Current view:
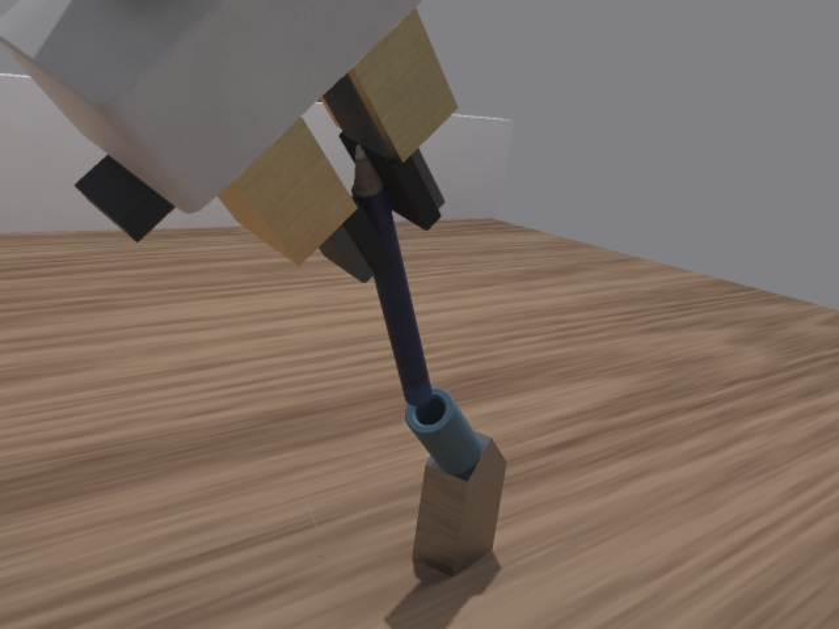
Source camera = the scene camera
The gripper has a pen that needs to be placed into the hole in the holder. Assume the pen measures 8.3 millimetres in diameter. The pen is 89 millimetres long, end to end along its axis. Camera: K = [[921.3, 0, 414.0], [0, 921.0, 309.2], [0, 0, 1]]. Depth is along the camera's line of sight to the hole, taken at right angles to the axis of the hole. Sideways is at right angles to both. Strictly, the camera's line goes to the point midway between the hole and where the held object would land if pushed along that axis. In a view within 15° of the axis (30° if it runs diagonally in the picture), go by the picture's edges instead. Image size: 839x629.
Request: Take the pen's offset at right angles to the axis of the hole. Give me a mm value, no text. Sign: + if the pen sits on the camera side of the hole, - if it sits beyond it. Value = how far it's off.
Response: -1.4

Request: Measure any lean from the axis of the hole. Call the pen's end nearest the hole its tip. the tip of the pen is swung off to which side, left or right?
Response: left

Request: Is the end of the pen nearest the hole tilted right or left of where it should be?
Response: left

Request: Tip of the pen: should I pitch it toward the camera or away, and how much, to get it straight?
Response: Away, 5°

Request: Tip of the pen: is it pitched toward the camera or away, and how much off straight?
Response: Toward, 5°
